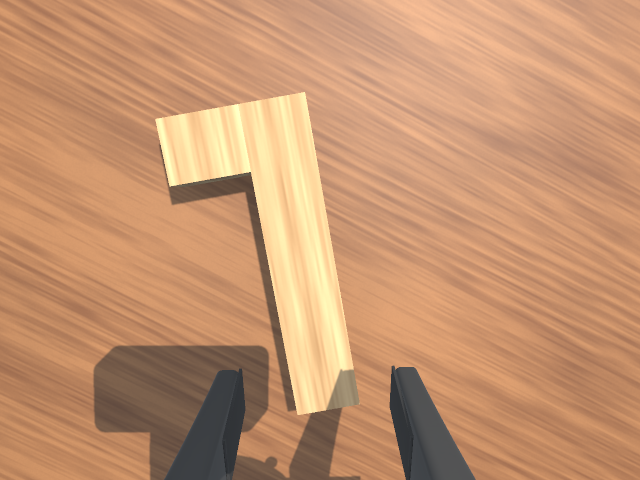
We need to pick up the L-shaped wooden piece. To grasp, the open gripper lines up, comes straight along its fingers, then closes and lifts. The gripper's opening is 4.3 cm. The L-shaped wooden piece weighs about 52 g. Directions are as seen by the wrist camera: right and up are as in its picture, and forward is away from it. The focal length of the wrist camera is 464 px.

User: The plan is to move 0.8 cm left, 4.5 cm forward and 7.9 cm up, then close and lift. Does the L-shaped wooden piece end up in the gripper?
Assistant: No
